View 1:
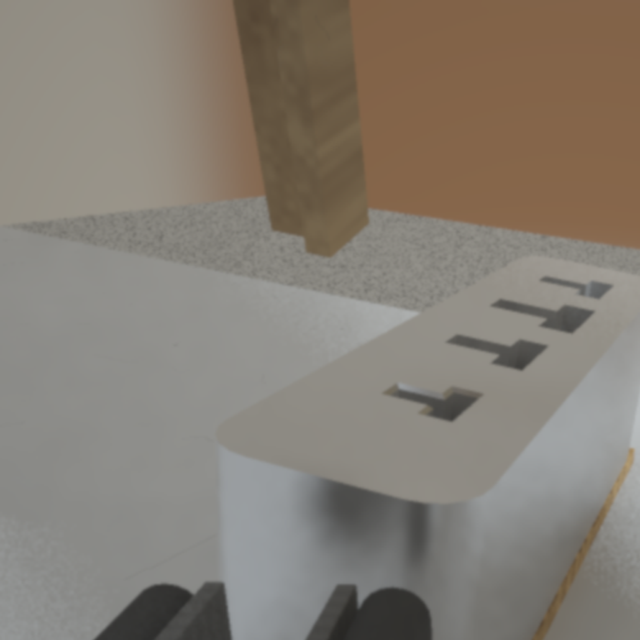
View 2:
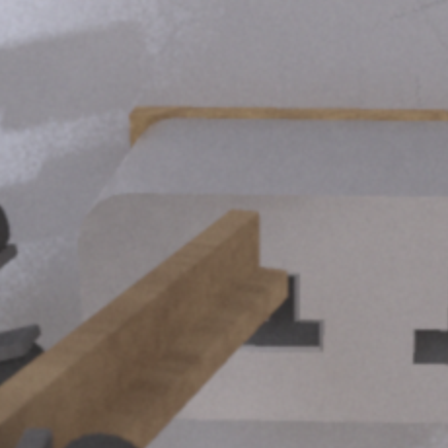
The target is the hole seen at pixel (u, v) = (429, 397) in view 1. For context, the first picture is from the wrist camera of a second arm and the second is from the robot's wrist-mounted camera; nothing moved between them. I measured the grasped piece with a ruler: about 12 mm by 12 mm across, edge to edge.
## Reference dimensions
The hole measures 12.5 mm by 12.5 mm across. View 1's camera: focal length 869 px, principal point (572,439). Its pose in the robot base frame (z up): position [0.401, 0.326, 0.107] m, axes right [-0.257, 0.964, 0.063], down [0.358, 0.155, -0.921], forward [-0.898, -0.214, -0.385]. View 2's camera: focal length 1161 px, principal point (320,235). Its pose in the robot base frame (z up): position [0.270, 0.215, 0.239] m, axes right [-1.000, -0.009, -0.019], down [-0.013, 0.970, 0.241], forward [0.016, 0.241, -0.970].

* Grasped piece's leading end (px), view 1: (314,232)
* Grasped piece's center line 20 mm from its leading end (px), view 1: (296,97)
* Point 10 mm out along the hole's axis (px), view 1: (434,338)
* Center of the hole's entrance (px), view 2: (281,313)
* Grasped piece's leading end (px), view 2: (246,251)
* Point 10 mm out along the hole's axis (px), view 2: (277,338)
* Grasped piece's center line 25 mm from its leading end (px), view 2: (170,318)
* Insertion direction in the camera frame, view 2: [0.02, -0.32, 0.95]
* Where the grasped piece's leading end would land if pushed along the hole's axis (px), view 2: (258,201)
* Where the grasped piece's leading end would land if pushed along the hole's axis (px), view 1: (310,378)
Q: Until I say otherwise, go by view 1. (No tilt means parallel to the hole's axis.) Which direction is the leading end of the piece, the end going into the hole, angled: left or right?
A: right
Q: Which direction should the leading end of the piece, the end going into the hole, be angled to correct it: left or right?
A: left
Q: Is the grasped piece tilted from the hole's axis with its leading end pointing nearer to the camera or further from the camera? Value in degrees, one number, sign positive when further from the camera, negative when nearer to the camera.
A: 15.2
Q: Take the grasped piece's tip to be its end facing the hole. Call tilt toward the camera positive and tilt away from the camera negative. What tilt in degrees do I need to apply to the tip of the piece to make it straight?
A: +15.2°
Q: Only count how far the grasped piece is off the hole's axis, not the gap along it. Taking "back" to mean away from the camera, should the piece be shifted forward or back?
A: forward
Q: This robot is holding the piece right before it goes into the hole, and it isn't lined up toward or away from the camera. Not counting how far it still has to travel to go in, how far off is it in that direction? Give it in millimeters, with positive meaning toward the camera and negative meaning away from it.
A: -5.1 mm
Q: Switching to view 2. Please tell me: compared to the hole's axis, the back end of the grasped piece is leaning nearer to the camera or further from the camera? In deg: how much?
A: Further, 3.1°
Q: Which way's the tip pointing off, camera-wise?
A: Toward the camera.
